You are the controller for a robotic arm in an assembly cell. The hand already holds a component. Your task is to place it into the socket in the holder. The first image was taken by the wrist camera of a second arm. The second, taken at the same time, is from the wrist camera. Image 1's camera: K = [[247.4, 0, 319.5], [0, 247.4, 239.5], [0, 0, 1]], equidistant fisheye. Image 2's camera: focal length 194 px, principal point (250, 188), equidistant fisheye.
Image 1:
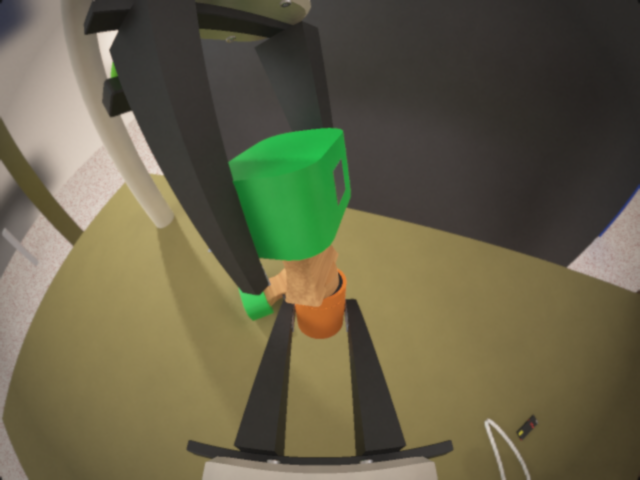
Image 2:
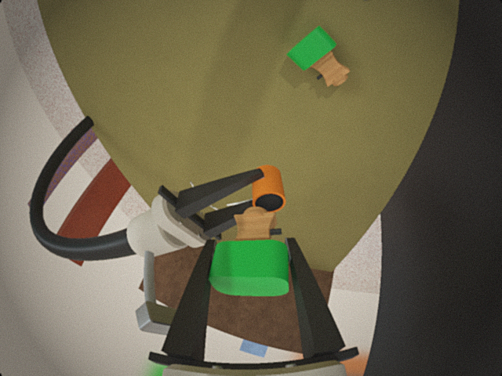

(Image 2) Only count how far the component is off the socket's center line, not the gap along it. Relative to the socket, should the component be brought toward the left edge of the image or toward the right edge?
It should be brought toward the right edge.

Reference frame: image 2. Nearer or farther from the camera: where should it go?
nearer

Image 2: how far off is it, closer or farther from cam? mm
farther, 3.6 mm

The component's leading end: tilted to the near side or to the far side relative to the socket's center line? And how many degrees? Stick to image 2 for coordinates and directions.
7° to the far side

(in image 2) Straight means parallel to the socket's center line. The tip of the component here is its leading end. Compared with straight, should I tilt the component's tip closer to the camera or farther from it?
Closer to the camera.
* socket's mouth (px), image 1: (319, 280)
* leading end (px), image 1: (316, 284)
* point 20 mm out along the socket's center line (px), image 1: (319, 254)
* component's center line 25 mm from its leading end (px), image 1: (306, 248)
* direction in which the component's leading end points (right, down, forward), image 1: [0.16, 0.79, 0.59]
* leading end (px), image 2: (256, 215)
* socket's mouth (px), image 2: (269, 203)
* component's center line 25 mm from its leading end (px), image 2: (254, 236)
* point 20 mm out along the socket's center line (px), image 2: (271, 220)
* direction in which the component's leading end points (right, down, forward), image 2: [0.09, -0.64, 0.76]
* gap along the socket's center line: 10.7 mm
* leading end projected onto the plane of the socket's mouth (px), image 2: (255, 206)
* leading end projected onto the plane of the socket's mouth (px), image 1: (316, 297)

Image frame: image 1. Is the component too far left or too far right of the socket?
left
